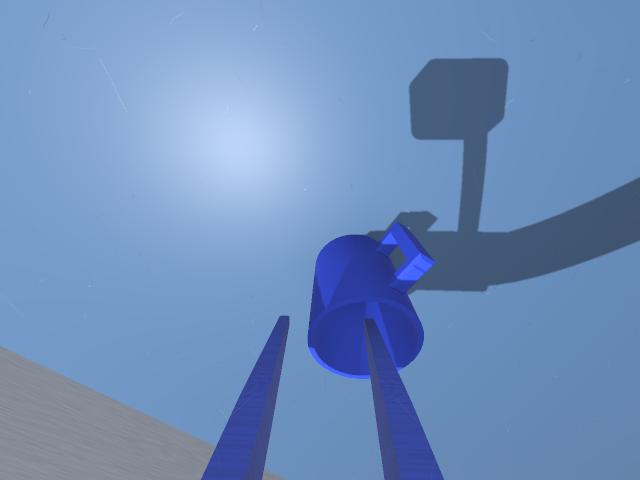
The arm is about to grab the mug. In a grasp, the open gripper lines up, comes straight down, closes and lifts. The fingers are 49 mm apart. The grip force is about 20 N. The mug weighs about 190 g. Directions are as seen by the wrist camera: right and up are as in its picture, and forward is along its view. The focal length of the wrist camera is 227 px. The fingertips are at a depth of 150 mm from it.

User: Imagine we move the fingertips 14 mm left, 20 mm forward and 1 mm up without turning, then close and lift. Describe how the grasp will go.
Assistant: It's held firmly, and lifts cleanly.
